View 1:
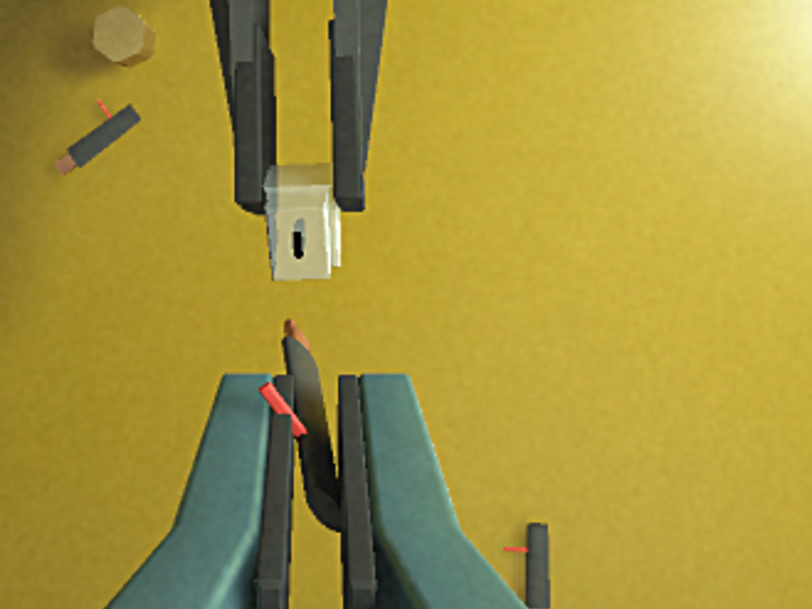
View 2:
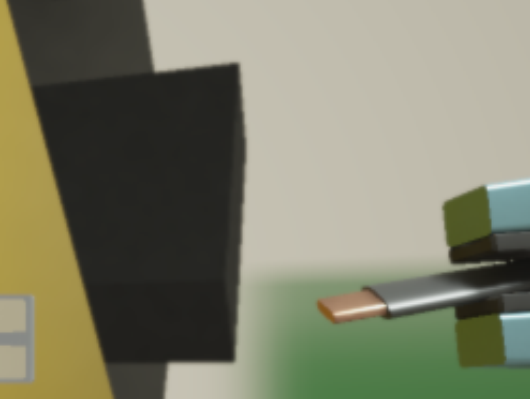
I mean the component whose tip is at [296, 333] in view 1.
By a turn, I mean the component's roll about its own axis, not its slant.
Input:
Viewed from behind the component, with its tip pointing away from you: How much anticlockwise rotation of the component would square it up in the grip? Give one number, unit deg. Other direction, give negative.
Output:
-31
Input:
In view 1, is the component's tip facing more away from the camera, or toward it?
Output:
Away
